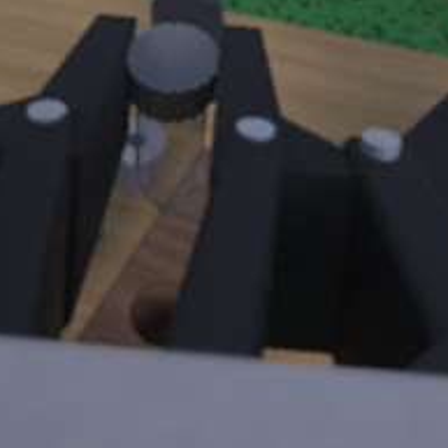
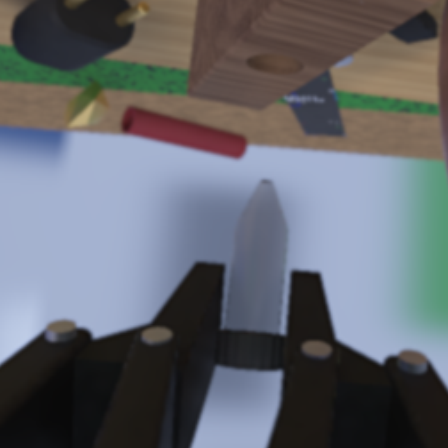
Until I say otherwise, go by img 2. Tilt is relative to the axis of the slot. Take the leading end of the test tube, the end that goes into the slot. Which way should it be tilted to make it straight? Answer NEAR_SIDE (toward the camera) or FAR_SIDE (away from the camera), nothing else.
NEAR_SIDE
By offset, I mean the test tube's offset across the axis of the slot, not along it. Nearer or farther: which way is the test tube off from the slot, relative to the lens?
Farther
